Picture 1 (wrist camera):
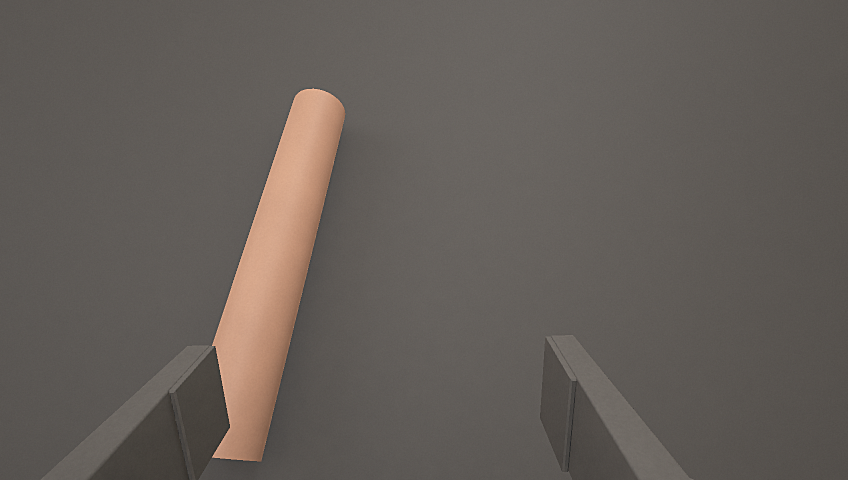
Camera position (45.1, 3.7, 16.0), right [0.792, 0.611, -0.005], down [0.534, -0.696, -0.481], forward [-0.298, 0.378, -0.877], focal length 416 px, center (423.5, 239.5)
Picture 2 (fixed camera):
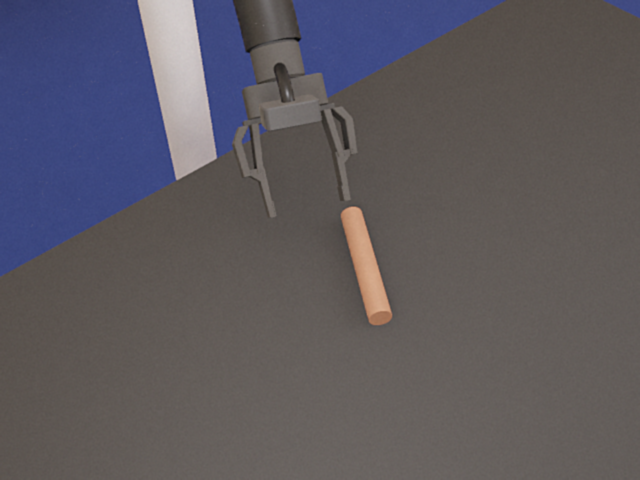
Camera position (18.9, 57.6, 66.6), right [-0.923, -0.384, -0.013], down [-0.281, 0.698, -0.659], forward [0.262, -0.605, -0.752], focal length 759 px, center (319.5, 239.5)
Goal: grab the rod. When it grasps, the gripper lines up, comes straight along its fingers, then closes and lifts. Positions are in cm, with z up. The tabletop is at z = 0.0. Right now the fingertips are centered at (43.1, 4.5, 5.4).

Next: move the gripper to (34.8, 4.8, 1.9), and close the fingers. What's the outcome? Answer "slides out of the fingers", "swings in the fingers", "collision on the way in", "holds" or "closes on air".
holds

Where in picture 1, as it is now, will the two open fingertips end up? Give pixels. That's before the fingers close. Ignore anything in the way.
(126, 257) and (332, 252)

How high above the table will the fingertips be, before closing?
1.9 cm

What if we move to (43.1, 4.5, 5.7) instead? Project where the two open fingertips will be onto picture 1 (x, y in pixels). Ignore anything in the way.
(217, 384) and (545, 375)

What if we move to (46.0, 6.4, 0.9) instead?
(380, 417) and (611, 410)

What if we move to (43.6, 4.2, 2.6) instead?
(264, 422) and (526, 415)

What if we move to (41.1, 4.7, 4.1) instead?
(202, 344) and (473, 337)

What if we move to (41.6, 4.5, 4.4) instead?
(203, 358) and (486, 350)

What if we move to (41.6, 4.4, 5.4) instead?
(180, 351) and (486, 343)

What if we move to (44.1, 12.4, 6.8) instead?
(449, 166) and (727, 159)
